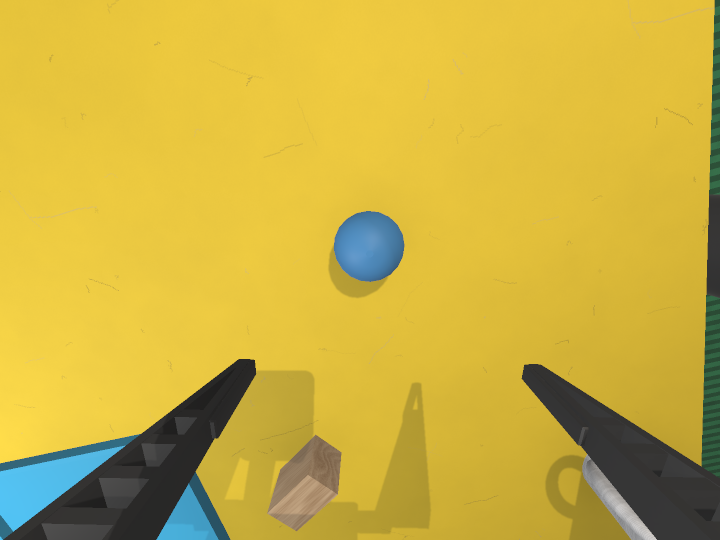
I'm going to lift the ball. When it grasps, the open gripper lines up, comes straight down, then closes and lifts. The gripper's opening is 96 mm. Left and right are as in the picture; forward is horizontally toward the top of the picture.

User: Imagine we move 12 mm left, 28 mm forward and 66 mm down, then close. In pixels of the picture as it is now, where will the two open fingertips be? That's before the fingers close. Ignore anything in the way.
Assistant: [273, 253] and [444, 255]

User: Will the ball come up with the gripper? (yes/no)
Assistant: no
